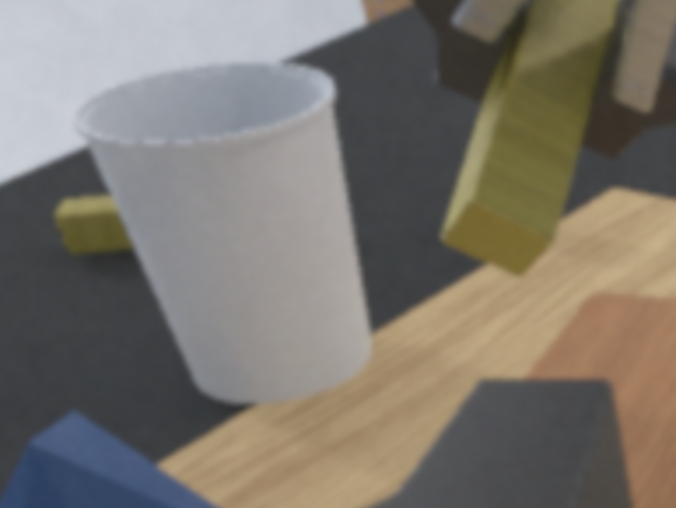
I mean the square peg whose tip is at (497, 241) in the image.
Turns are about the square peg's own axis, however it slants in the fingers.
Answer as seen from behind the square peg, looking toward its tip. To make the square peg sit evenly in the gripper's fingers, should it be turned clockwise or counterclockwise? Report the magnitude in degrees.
8 deg clockwise
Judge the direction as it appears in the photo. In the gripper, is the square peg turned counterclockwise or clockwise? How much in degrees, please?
8 deg clockwise
